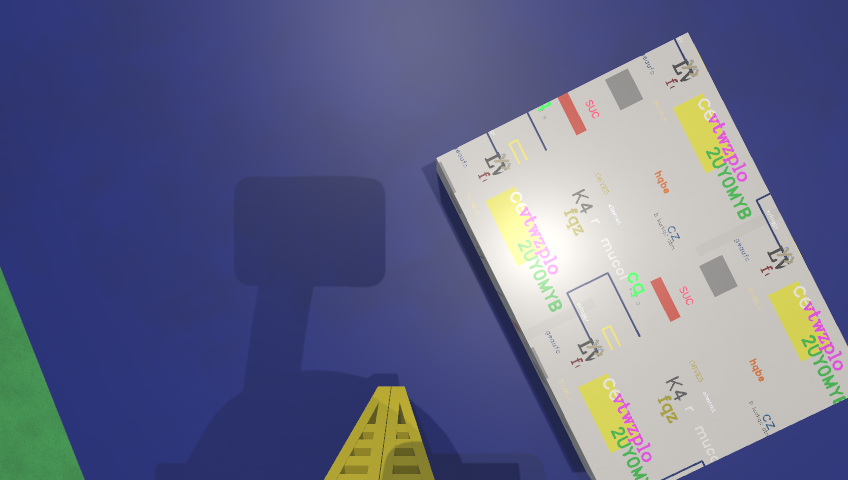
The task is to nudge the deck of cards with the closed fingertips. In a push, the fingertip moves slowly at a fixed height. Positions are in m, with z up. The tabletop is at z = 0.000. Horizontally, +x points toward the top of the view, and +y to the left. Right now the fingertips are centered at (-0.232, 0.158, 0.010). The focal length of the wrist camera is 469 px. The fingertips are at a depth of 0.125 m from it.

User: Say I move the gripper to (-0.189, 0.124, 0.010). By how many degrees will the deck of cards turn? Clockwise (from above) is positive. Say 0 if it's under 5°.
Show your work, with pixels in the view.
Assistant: The push goes from (392, 399) to (517, 234).
In the view, it goes mostly up.
The center of mass is at (633, 269).
The push's line passes left of the center of mass.
Pushing up, left of the center of mass, turns it clockwise.
Answer: 15

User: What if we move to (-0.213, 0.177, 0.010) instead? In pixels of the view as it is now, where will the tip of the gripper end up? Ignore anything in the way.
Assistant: (318, 326)
